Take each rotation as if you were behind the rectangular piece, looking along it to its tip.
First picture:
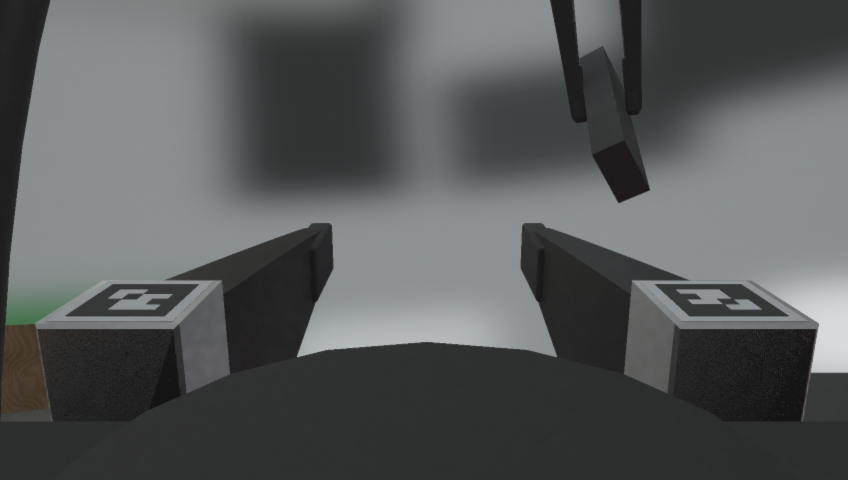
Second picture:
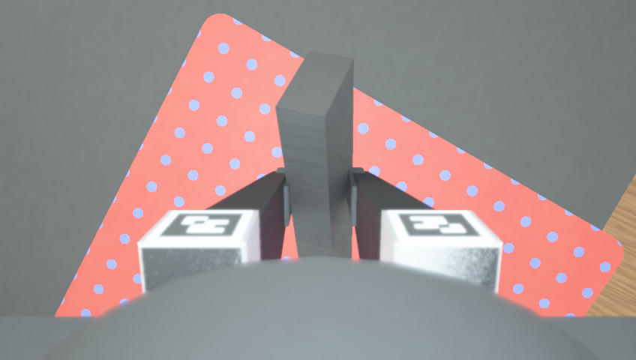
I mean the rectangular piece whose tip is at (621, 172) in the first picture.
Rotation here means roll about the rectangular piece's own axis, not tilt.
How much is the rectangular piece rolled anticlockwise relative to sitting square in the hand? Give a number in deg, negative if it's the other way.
-19

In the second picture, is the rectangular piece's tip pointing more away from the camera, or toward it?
away
